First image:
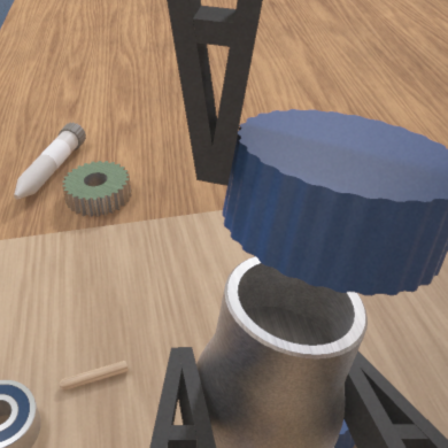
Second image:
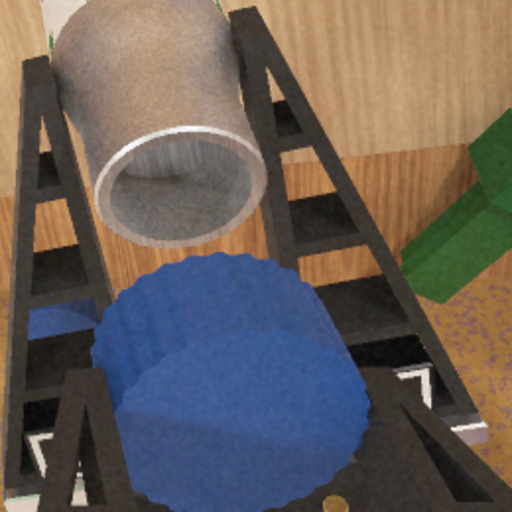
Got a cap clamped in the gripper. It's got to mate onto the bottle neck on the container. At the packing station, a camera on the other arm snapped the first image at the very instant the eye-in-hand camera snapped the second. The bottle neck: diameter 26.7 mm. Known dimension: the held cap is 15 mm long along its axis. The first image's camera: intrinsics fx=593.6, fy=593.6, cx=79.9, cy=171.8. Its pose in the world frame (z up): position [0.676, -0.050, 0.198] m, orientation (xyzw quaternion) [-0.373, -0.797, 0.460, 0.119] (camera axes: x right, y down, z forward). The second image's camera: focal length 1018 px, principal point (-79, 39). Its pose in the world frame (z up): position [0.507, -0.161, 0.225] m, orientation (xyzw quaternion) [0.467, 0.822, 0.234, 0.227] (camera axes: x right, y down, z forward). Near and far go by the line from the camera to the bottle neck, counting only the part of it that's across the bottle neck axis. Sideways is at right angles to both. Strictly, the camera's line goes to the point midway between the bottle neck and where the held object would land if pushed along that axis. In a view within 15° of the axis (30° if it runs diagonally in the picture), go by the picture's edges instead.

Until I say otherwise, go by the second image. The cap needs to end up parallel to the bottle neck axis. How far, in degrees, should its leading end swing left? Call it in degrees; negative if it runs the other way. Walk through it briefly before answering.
Leading end at (208, 345)
10 mm back along its center line: (228, 400)
If it were straight, that would be at (225, 408)
The difference has a component of 4.9 px right
At about 7.71 px/mm, that's 4.9 / 7.71 = 0.6 mm
Its back end leans asin(0.6 / 10) = 3° that way, so its leading end points left
Answer: -3
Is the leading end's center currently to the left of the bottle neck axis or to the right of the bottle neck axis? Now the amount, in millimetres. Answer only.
Left, 2.1 mm
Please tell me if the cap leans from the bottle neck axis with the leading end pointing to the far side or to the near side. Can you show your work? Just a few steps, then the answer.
Leading end at (208, 345)
10 mm back along its center line: (228, 400)
If it were straight, that would be at (225, 408)
The difference has a component of 6.9 px to the near side
At about 4.36 px/mm, that's 6.9 / 4.36 = 1.6 mm
Its back end leans asin(1.6 / 10) = 9° that way, so its leading end points to the far side
Answer: Far side
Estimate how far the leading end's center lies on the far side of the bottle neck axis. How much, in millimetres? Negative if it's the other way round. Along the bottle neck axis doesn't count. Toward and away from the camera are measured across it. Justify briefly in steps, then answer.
The second image: leading end at (208, 345), bottle neck at (180, 192)
The first image: leading end at (325, 231), bottle neck at (294, 299)
Let g be the gap along the axis, d the offset away from the second image's camera, and s the offset to the right in the second image
s ≈ -2.1 mm
In the second image it looks 21.4 mm out along the axis: 0.73 g + 0.68 d + 0.01 s = 21.4
In the first image it looks 12.0 mm out along the axis: 0.72 g - 0.6 d + 0.35 s = 12.0
Solving: g = 23.2 mm, d = 6.6 mm
Answer: 6.6
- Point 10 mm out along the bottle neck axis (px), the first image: (306, 262)
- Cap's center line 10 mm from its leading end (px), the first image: (341, 176)
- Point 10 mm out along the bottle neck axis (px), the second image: (194, 241)
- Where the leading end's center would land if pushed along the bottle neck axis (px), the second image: (175, 223)
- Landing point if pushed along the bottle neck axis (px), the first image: (295, 326)
